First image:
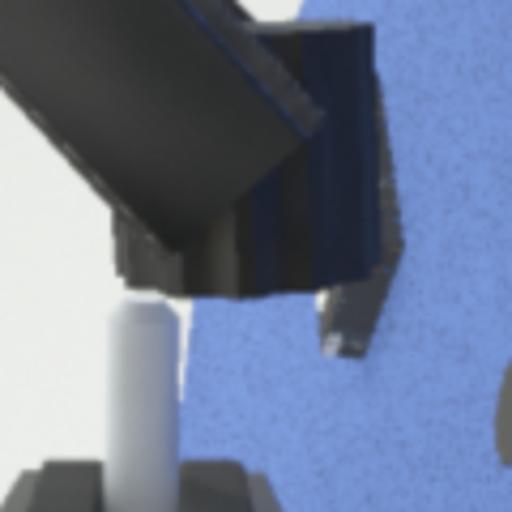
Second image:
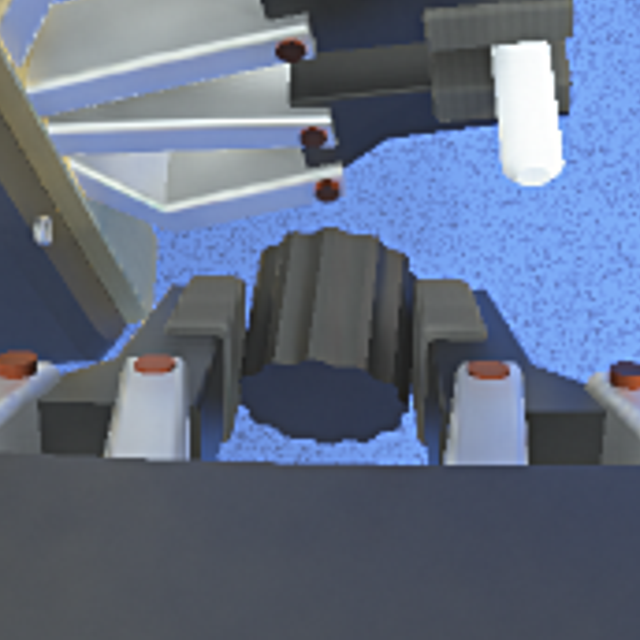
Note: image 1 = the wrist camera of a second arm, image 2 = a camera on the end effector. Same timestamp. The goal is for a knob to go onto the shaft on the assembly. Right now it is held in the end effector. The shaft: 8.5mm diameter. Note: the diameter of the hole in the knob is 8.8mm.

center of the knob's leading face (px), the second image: [336, 276]
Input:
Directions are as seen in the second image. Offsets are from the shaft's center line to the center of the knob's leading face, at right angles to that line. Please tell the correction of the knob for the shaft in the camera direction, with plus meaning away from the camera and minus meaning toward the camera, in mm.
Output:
-11.2 mm
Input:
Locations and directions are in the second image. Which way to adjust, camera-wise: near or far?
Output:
Near.
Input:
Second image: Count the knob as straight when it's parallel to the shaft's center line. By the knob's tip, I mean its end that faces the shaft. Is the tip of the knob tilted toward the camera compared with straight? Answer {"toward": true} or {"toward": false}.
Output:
{"toward": false}
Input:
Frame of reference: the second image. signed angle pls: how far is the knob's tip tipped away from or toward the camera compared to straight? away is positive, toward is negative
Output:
+4°
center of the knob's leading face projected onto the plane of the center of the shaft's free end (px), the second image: [338, 229]
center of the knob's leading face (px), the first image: [248, 267]
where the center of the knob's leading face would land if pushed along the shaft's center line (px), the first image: [246, 358]
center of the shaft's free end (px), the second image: [533, 176]
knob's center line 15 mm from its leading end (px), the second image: [325, 367]
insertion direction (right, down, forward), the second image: [0.02, -0.85, 0.52]
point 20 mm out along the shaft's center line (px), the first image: [142, 116]
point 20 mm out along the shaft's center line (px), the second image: [545, 303]
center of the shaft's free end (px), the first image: [141, 299]
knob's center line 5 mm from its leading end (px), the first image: [245, 211]
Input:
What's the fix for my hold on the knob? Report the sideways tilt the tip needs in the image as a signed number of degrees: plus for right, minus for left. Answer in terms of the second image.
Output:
-4°
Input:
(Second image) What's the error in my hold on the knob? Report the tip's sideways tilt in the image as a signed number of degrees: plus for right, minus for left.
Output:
4°
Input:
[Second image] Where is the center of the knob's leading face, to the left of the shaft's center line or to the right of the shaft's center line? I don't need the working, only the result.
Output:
left
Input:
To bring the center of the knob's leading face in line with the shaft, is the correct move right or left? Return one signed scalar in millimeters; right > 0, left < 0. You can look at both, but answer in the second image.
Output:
28.0
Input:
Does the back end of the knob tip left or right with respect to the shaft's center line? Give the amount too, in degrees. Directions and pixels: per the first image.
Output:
4° left
